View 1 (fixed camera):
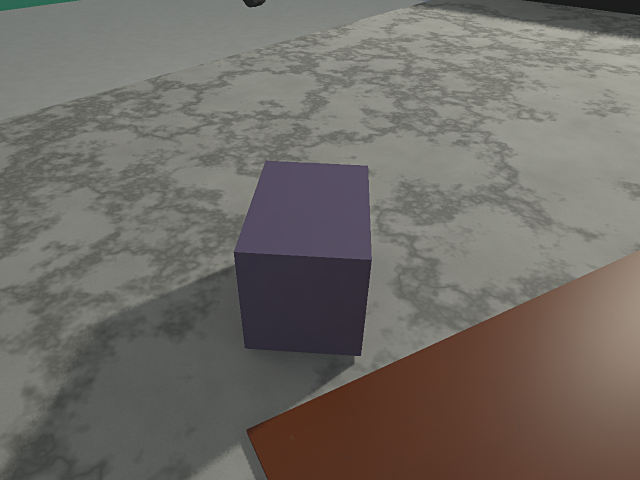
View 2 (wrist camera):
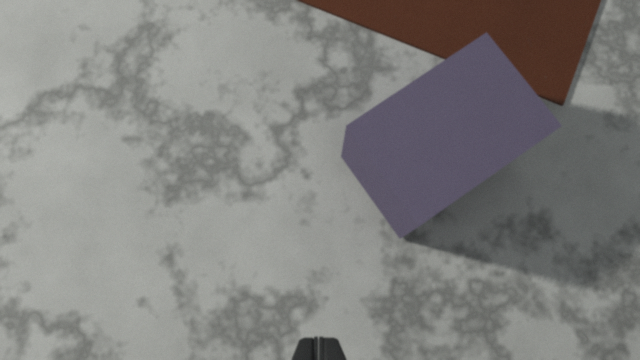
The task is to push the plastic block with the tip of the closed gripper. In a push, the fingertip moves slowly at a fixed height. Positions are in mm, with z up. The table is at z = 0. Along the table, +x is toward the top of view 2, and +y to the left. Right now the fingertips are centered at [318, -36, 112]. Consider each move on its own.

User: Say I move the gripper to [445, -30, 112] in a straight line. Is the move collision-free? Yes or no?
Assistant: Yes

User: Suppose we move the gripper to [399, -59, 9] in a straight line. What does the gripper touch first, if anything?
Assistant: The plastic block

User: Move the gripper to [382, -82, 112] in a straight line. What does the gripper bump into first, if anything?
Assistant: Nothing

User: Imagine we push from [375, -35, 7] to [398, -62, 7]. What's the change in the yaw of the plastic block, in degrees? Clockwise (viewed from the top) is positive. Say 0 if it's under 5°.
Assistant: 10

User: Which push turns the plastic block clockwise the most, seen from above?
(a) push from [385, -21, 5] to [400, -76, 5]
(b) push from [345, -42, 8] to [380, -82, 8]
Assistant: (a)

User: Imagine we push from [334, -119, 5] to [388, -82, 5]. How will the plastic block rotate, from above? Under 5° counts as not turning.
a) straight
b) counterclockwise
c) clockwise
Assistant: c

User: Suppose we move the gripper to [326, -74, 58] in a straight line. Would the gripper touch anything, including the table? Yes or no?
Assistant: No
